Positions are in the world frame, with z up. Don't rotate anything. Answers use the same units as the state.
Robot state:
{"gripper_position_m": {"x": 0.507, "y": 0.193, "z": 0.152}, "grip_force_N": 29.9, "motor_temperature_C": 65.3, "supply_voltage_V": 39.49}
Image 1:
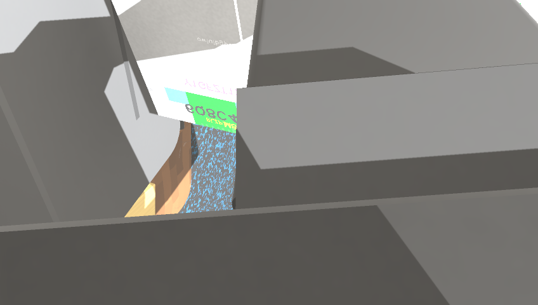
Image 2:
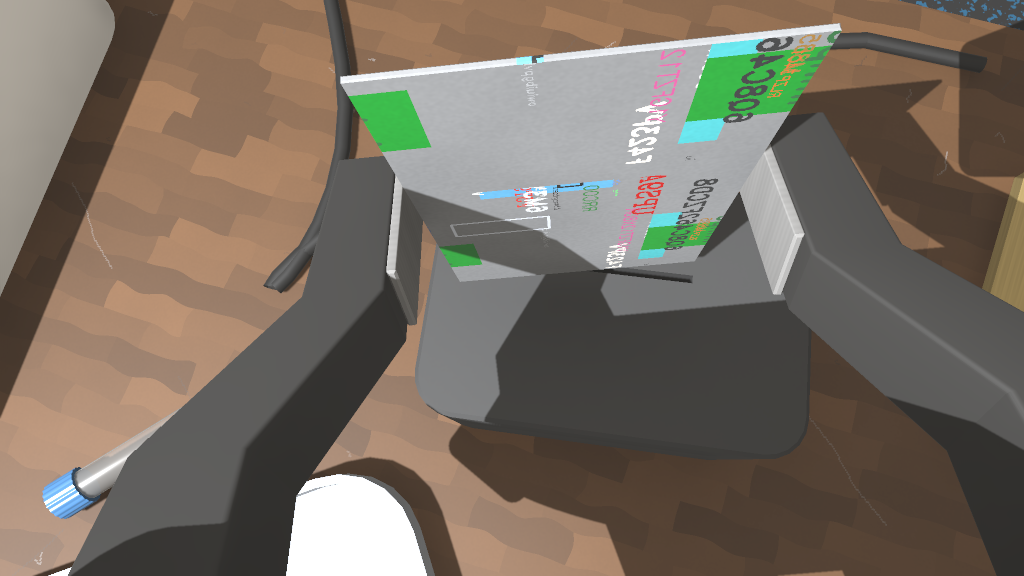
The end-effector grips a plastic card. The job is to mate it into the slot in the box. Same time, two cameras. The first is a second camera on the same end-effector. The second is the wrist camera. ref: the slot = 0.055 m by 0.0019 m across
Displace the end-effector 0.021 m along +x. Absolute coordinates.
{"x": 0.528, "y": 0.193, "z": 0.152}
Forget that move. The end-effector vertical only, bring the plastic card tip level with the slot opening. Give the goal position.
{"x": 0.507, "y": 0.193, "z": 0.148}
